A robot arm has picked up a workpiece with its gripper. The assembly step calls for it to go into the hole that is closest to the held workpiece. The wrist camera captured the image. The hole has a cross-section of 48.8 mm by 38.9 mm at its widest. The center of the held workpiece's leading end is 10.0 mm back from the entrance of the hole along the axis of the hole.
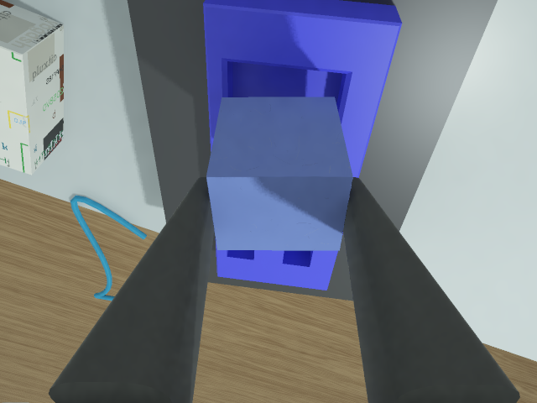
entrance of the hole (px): x=282, y=112
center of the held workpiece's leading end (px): x=277, y=134
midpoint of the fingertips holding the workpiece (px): x=278, y=191
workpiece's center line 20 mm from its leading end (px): x=278, y=163
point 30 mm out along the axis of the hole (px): x=275, y=152
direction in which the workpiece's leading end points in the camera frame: [0.01, -0.69, 0.73]
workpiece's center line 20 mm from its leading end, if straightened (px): x=272, y=162
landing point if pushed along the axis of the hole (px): x=279, y=121
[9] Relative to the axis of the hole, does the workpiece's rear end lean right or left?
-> right
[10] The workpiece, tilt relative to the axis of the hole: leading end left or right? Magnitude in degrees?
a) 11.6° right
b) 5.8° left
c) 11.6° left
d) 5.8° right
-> b
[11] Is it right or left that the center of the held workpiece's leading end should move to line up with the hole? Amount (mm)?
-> right, 0.3 mm
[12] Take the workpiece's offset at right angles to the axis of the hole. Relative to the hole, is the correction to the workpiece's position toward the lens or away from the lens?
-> Toward the lens
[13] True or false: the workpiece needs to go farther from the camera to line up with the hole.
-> False
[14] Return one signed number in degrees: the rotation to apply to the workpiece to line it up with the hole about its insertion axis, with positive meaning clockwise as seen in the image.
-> 3.7
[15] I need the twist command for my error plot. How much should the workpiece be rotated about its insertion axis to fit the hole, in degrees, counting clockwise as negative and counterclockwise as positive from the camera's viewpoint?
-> -3.7°
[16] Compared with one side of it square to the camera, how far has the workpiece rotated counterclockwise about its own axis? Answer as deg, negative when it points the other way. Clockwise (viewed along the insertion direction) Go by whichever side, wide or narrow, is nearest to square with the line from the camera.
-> -1.2
